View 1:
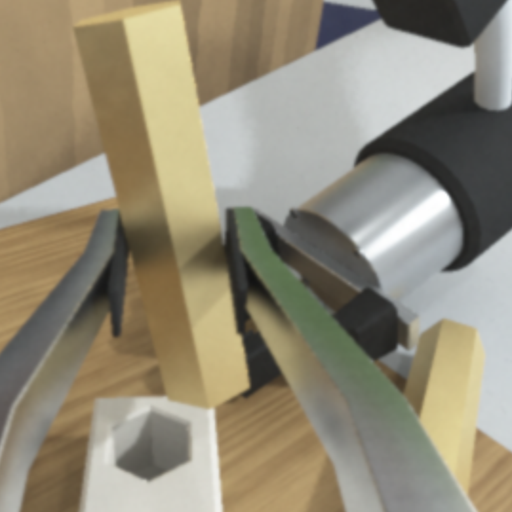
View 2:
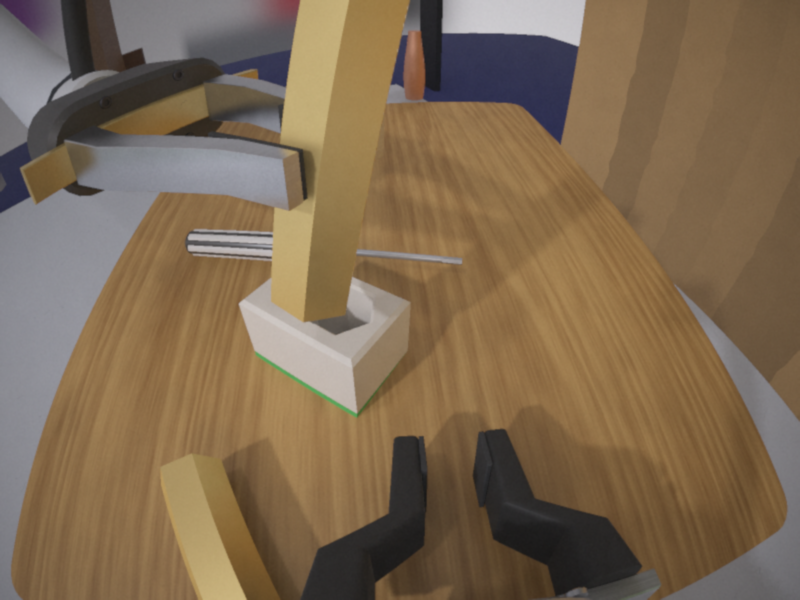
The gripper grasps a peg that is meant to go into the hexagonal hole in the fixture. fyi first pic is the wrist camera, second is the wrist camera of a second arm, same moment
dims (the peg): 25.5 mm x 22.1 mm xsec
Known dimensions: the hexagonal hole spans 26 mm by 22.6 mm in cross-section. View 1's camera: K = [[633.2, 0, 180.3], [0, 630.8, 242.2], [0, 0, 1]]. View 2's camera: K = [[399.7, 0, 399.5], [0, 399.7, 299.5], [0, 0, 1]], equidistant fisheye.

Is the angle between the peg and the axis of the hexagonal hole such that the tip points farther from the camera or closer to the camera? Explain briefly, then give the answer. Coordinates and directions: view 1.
If it were straight, the peg would be seen about 46° from end-on
It's seen about 53° from end-on
Its back end leans 53 - 46 = 7° farther from the camera, so its tip points closer to the camera
Final answer: closer

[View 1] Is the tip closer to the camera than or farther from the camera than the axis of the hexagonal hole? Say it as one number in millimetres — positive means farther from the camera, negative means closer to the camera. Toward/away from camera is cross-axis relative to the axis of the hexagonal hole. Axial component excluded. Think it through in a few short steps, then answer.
View 1: tip at (207, 379), hexagonal hole at (149, 441)
View 2: tip at (311, 295), hexagonal hole at (340, 306)
Let g be the gap along the axis, d the offset away from view 1's camera, and s the offset to the right in view 1
s ≈ 16.8 mm
In view 1 it looks 15.2 mm out along the axis: 0.66 g + 0.75 d - 0.05 s = 15.2
In view 2 it looks 4.3 mm out along the axis: 0.73 g - 0.45 d - 0.52 s = 4.3
Solving: g = 20.1 mm, d = 3.7 mm
Final answer: 3.7

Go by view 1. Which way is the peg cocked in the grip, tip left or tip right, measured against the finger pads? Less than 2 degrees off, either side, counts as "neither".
right

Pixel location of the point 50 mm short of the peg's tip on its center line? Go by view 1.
(171, 214)

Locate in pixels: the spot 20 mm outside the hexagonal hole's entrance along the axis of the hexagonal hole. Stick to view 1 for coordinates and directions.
(146, 390)

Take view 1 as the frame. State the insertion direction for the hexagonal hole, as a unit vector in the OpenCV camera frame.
[0.01, 0.85, 0.52]

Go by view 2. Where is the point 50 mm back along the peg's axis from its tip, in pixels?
(333, 130)

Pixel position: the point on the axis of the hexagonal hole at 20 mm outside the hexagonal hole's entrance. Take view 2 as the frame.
(336, 262)

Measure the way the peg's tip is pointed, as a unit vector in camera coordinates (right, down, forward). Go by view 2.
[-0.21, 0.78, 0.59]

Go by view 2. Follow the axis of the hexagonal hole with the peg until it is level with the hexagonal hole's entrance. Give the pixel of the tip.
(319, 339)

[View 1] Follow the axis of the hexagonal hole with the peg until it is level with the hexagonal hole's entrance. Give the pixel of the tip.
(206, 430)

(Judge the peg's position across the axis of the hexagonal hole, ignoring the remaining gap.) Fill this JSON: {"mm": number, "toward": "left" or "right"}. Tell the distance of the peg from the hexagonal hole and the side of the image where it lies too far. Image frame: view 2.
{"mm": 9.0, "toward": "left"}

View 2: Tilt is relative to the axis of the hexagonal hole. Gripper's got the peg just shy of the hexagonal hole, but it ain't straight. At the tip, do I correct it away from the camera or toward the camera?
Away
